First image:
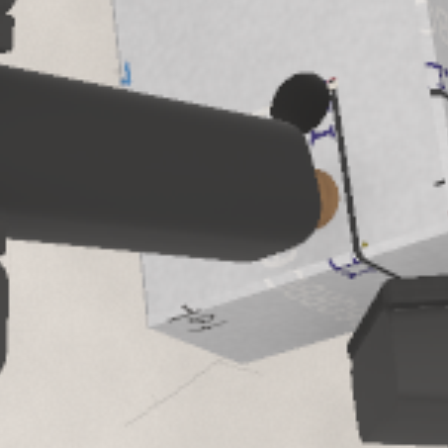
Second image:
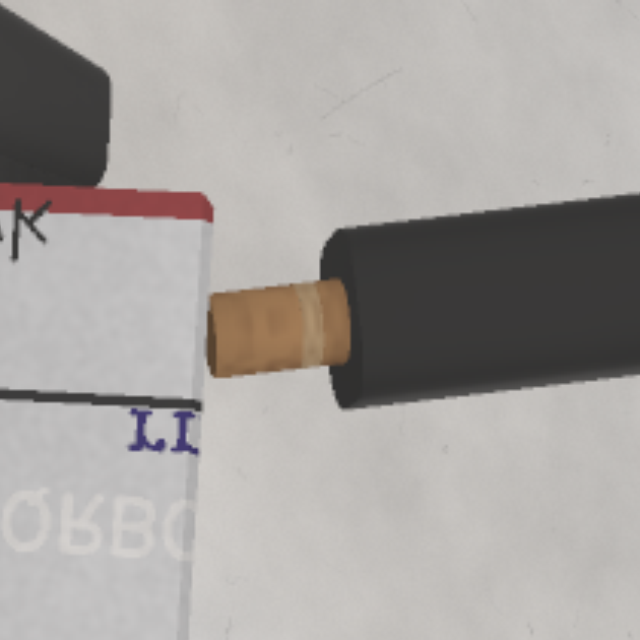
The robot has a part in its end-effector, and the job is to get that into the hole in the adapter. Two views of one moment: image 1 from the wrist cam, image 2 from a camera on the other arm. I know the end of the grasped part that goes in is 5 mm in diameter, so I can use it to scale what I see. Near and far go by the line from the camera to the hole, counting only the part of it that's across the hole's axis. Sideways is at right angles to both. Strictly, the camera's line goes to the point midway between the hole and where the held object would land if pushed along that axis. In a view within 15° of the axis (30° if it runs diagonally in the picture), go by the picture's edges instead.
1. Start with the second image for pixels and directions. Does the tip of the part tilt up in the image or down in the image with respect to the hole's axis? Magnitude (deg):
10° down
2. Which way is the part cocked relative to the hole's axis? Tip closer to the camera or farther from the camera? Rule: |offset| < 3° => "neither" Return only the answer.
closer
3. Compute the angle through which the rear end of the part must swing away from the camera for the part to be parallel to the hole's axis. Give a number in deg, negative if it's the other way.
-5
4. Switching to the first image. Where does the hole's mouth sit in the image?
[300, 104]
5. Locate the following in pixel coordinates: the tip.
[312, 200]
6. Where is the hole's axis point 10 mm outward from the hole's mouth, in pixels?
[236, 66]
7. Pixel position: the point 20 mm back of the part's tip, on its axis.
[173, 179]
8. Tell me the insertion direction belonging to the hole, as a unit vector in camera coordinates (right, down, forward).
[0.65, 0.20, 0.73]
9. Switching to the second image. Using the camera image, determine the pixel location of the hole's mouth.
[185, 486]
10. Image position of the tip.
[209, 336]
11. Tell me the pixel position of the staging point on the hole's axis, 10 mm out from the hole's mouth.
[352, 495]
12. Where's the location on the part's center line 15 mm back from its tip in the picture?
[458, 307]
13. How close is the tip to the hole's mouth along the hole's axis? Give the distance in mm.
1 mm
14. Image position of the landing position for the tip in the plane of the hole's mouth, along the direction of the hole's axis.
[194, 336]
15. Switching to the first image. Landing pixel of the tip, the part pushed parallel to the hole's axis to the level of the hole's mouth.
[318, 202]
